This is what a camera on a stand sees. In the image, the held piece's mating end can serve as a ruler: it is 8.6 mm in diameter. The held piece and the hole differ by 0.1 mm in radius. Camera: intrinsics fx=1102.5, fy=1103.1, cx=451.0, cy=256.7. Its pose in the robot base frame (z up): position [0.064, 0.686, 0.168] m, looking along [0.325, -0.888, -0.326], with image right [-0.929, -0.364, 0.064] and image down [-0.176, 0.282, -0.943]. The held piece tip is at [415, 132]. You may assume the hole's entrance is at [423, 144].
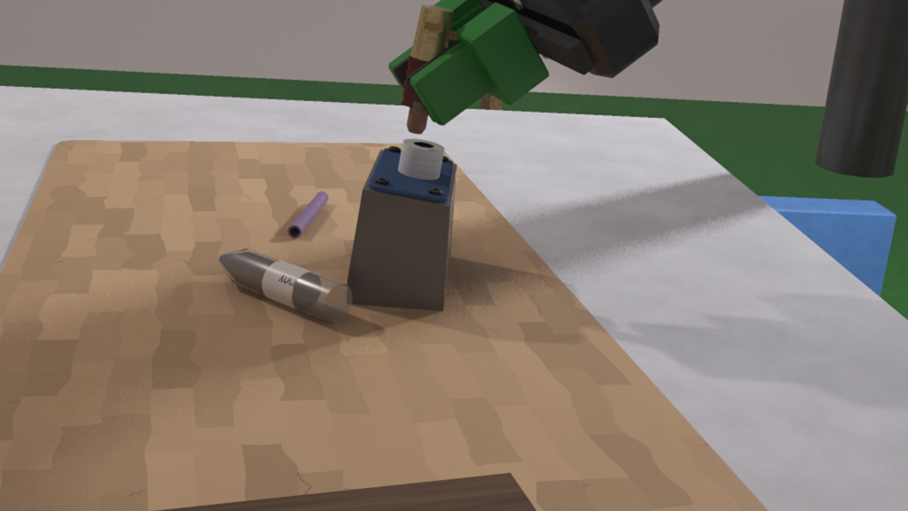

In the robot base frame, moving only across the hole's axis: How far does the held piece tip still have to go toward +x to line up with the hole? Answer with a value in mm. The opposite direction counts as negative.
-2.6
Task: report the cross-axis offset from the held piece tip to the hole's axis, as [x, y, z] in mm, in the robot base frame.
[-2.6, -6.4, -0.6]
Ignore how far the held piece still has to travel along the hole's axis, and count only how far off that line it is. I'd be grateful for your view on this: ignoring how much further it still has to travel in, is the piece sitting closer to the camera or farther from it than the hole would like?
closer
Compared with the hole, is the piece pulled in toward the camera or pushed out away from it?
Pulled in
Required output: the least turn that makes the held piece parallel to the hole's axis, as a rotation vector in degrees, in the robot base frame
[0, 0, 0]
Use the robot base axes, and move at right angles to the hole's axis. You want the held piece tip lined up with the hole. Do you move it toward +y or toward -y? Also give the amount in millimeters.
6.4 mm -y
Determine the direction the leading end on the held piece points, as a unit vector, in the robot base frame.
[0.11, 0.04, -0.99]
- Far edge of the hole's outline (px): [424, 142]
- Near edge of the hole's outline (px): [423, 147]
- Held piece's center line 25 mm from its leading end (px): [425, 75]
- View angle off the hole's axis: 76 degrees
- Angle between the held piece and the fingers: 48 degrees
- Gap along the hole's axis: 6.0 mm
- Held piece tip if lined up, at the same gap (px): [426, 131]
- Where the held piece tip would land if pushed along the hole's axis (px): [412, 145]
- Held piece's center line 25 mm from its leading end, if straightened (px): [425, 75]
